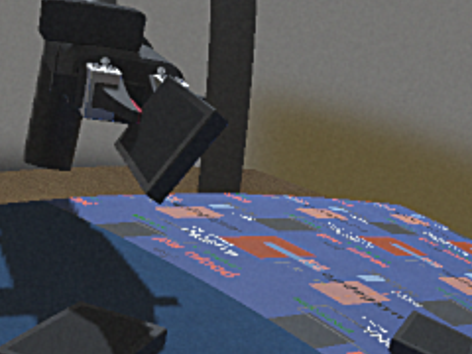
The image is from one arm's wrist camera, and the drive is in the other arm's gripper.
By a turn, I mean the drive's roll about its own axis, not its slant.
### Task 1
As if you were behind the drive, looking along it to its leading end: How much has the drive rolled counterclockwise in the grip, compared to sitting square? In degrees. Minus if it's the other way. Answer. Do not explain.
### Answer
26
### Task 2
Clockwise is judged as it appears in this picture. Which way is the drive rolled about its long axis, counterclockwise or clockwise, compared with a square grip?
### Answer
clockwise
